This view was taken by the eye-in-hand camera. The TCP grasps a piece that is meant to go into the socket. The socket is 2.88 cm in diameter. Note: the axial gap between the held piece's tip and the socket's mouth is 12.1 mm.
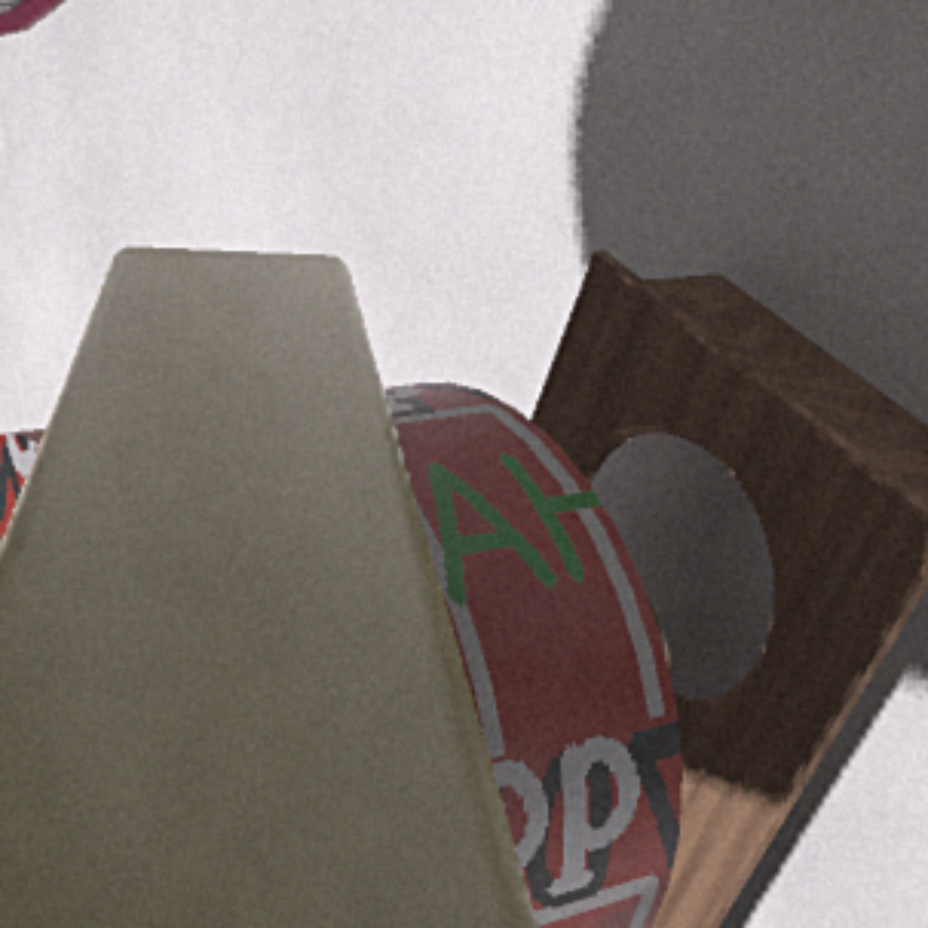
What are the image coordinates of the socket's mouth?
[658, 567]
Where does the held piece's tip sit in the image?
[603, 649]
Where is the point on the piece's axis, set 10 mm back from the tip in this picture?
[523, 667]
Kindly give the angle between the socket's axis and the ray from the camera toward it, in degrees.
47°
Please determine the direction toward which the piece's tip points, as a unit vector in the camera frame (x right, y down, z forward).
[0.90, -0.11, 0.41]
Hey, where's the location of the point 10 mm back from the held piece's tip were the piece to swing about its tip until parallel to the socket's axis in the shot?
[525, 666]
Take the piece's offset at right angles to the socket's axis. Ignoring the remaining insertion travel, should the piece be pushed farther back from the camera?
Yes.
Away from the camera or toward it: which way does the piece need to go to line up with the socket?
away
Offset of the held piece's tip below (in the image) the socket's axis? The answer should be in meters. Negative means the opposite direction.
+0.007
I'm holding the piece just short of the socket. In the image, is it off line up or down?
down
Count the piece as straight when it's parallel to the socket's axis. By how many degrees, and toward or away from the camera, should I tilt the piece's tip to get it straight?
2 degrees, away from the camera.
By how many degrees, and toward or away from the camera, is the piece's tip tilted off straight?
2 degrees, toward the camera.
